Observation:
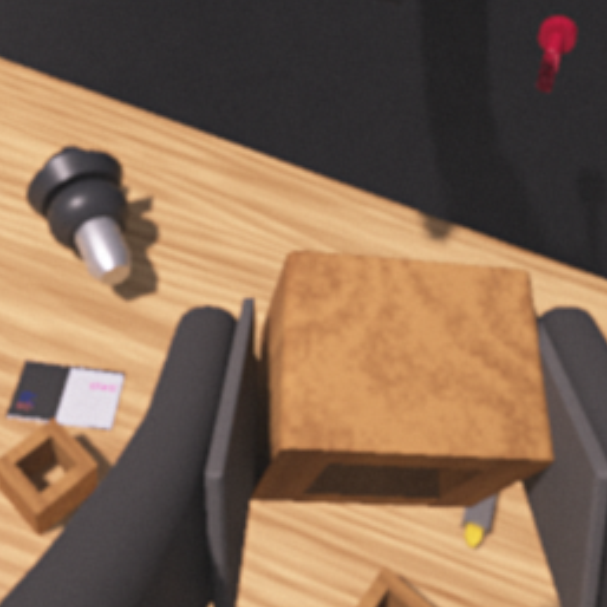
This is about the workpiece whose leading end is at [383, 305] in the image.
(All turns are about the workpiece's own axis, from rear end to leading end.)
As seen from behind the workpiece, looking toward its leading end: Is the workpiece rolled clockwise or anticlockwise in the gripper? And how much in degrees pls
clockwise, 11°
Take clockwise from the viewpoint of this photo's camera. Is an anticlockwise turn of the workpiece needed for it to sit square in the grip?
yes
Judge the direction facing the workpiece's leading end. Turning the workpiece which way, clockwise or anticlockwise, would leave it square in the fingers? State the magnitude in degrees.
clockwise, 11°
